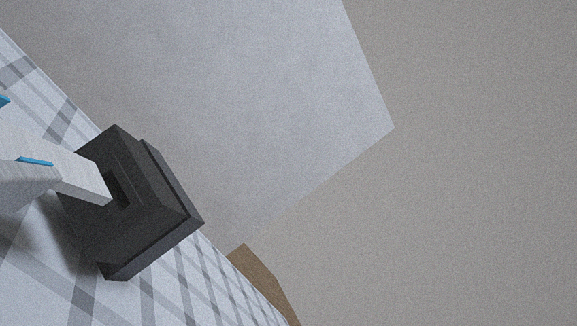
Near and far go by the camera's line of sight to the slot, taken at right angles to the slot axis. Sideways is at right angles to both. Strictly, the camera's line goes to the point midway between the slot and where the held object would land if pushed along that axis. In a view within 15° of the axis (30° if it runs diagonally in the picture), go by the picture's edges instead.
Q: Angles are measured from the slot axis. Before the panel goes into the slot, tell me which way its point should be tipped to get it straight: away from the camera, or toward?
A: Away

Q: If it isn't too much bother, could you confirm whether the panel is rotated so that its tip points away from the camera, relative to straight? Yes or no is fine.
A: No

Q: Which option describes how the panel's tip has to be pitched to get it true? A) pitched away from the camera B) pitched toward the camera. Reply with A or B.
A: A
